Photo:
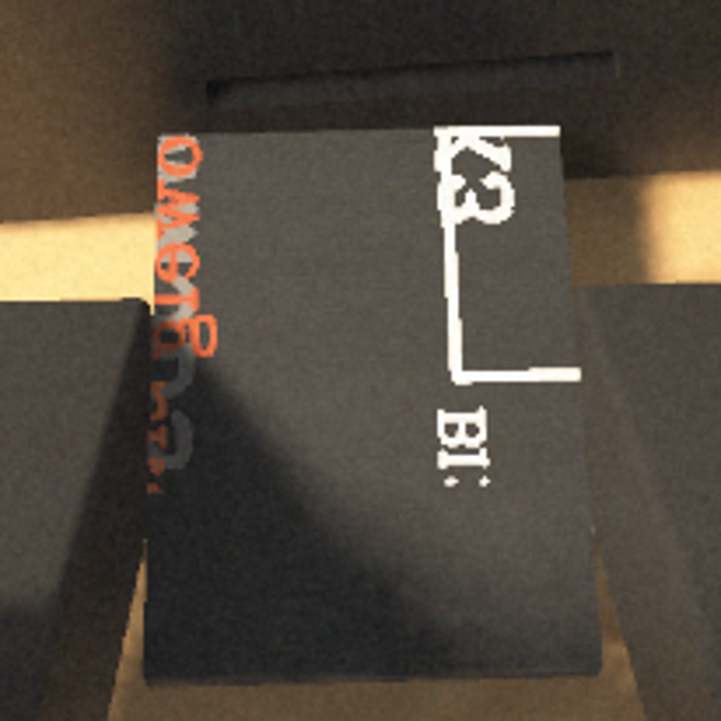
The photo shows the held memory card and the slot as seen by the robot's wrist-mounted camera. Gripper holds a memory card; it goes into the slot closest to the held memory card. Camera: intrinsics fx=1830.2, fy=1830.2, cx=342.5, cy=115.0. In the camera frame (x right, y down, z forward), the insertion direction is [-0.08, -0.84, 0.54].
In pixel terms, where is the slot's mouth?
x=414, y=80
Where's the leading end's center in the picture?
x=358, y=135
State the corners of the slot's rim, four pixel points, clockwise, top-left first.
x=203, y=80, x=624, y=49, x=617, y=80, x=208, y=110
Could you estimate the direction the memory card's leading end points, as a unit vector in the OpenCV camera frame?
[-0.02, -0.89, 0.46]
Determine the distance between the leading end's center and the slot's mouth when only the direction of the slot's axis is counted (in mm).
2.4 mm
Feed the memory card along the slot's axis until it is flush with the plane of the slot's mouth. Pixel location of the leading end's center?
x=355, y=102
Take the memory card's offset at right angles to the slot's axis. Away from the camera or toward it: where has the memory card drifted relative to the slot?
Away from it
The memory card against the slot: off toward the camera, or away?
away
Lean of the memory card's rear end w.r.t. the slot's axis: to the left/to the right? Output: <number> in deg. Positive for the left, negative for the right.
+4
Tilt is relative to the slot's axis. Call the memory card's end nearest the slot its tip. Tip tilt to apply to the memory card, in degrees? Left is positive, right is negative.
+4°
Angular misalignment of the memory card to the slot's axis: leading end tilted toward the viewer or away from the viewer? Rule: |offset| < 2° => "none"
toward
